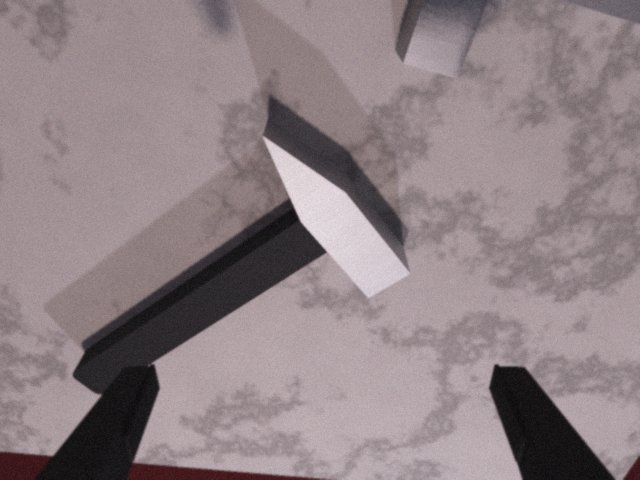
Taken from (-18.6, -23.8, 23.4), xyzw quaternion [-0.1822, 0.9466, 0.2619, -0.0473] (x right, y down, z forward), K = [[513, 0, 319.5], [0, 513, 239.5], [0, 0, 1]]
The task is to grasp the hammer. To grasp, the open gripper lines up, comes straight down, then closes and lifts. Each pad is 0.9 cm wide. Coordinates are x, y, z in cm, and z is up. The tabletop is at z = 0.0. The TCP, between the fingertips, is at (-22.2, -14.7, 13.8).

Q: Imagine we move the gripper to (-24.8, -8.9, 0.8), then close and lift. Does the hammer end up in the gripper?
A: No.

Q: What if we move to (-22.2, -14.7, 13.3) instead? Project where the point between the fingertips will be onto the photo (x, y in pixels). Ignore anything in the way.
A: (324, 363)

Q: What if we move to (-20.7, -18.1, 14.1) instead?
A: (317, 261)
